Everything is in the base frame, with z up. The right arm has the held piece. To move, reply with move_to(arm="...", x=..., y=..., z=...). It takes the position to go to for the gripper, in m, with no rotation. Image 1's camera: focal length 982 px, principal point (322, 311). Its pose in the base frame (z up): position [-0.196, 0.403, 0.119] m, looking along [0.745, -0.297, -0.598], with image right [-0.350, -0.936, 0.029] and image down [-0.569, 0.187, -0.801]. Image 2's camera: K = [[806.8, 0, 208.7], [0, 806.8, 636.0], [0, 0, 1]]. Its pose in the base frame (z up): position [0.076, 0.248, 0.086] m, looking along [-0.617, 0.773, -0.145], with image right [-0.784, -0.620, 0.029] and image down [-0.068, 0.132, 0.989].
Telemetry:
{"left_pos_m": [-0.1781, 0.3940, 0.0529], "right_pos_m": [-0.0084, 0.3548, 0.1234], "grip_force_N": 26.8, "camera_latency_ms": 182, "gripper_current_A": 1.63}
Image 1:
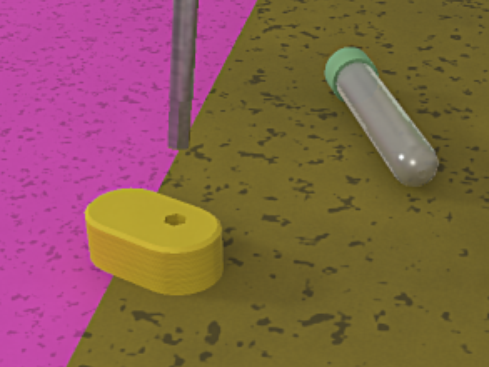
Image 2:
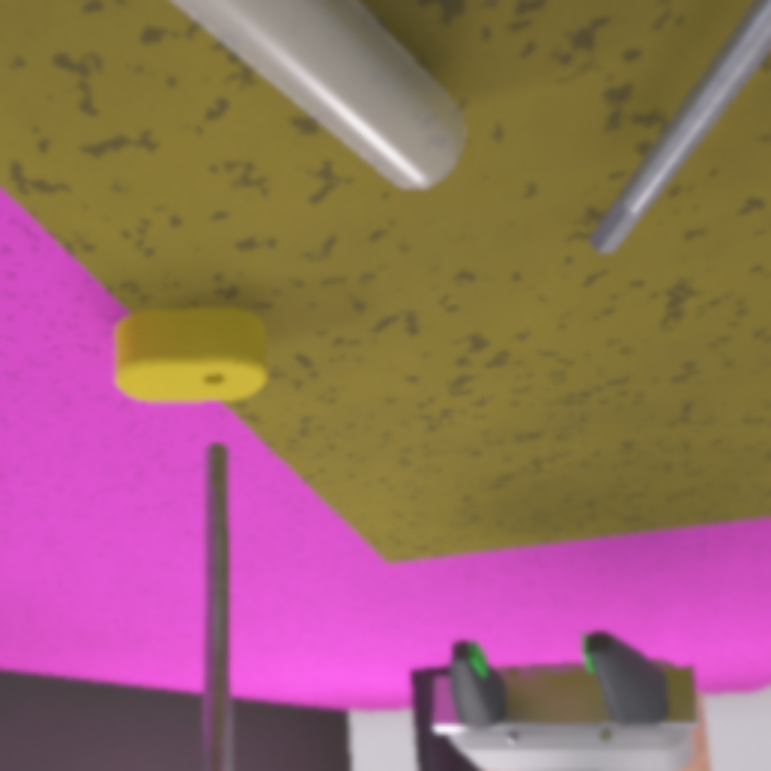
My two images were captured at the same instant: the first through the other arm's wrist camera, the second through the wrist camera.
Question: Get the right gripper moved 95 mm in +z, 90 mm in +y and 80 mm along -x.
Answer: move_to(arm="right", x=-0.0884, y=0.4448, z=0.2184)
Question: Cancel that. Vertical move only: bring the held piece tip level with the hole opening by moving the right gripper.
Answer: move_to(arm="right", x=-0.0084, y=0.3548, z=0.1079)
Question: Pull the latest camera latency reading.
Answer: 182 ms
